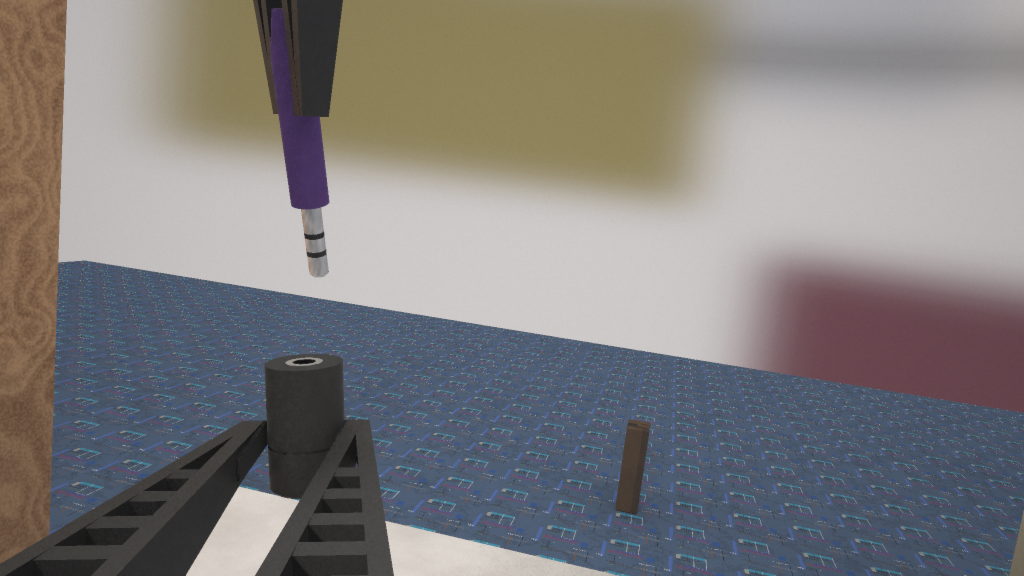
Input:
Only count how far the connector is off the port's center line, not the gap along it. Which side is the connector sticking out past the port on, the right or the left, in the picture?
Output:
right

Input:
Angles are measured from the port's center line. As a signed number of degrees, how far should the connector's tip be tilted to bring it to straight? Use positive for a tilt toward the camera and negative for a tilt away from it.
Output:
+18°

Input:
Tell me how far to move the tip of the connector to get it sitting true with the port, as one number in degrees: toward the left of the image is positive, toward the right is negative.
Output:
5°

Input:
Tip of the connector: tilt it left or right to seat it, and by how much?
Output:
Left by 5°

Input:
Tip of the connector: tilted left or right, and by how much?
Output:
Right by 5°
